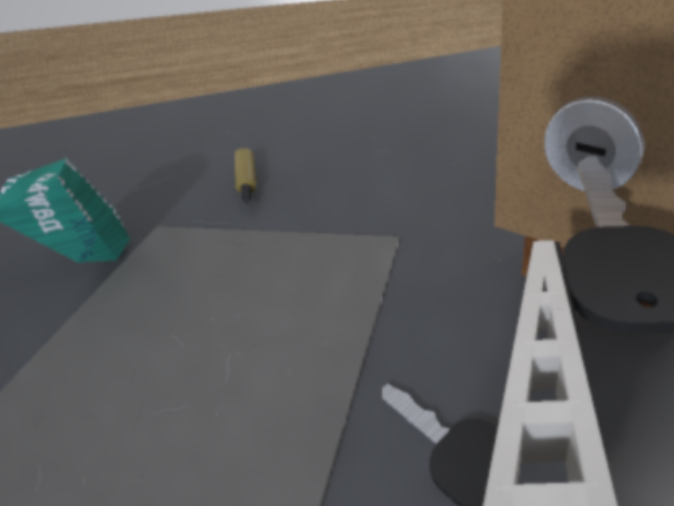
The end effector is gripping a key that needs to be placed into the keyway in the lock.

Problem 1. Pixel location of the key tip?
(591, 159)
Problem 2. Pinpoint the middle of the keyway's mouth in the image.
(590, 149)
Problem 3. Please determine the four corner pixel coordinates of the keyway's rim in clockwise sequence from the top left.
(576, 141), (606, 148), (605, 156), (575, 149)
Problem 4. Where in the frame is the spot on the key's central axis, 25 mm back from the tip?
(611, 215)
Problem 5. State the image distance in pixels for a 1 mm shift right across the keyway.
3.5
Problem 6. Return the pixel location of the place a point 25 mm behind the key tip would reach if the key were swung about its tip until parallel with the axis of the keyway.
(560, 206)
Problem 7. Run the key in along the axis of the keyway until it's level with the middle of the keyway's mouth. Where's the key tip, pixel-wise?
(598, 148)
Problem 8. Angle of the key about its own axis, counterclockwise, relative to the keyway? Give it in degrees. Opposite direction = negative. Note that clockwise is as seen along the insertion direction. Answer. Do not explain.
2
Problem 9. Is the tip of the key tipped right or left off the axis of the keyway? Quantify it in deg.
left, 27°
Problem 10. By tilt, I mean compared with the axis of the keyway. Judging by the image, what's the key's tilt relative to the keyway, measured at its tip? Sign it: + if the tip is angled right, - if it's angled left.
-27°
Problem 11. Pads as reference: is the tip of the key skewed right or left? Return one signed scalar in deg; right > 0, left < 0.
0
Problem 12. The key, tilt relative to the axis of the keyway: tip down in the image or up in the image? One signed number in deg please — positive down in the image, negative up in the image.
-1
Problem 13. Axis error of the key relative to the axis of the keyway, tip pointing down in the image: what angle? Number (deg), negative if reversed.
-1
